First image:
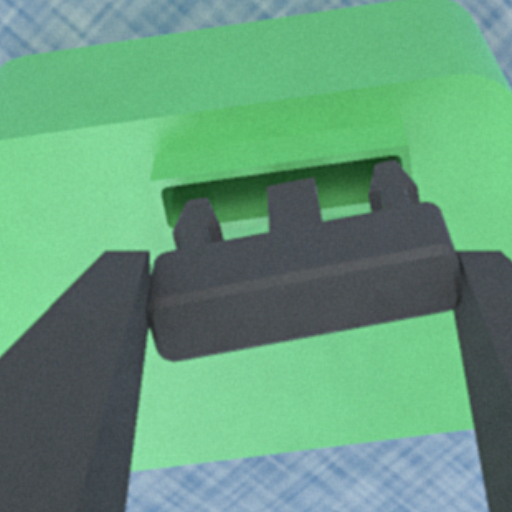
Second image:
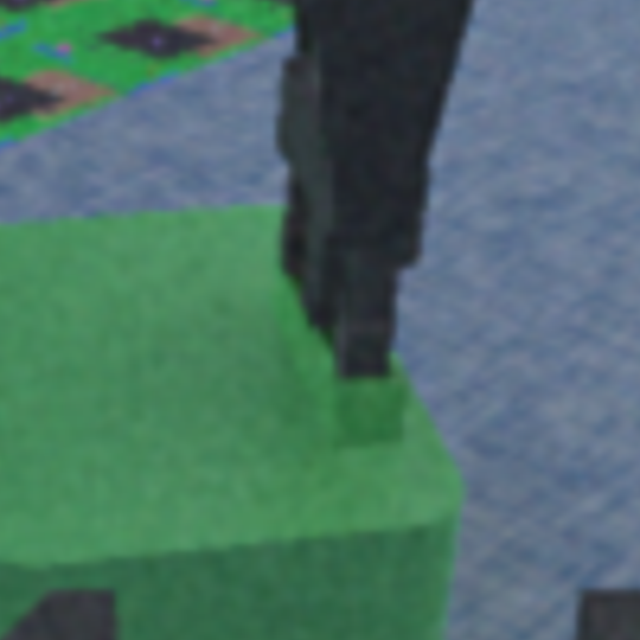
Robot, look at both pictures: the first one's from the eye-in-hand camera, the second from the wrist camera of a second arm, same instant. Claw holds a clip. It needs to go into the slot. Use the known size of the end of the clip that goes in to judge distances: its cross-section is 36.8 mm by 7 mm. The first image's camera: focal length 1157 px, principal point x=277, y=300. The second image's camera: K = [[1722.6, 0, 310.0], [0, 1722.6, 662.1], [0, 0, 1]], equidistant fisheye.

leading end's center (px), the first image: x=294, y=201
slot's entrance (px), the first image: x=283, y=192
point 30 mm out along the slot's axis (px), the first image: x=286, y=290
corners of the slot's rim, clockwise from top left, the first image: x=159, y=187, x=401, y=153, x=405, y=197, x=168, y=230
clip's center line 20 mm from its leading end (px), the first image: x=300, y=259
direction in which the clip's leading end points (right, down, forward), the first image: [-0.02, -0.48, 0.88]
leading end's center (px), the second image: x=330, y=317
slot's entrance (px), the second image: x=337, y=314
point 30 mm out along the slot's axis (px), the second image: x=350, y=128
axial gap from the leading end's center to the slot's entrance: 0.5 mm
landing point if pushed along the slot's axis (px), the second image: x=330, y=320
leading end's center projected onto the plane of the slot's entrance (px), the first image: x=294, y=199
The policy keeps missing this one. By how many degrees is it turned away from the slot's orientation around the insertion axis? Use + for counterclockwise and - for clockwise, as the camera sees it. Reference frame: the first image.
3°
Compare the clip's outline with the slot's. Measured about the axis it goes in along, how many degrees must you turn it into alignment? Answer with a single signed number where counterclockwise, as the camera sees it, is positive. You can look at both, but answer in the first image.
-3 degrees
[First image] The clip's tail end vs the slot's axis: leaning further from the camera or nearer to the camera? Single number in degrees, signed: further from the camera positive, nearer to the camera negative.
-2
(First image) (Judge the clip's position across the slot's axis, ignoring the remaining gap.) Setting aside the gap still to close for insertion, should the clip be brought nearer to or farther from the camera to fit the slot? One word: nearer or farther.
nearer
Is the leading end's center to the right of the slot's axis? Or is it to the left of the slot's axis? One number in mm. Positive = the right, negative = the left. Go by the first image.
1.7
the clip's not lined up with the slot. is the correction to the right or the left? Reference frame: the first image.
to the left
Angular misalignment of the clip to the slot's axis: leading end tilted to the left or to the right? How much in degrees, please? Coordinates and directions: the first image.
1° left
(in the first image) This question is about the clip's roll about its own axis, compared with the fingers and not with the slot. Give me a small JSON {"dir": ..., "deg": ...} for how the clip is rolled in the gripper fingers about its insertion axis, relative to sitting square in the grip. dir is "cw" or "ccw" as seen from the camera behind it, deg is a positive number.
{"dir": "ccw", "deg": 11}
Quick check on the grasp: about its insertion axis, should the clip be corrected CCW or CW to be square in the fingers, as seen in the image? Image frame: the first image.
CW
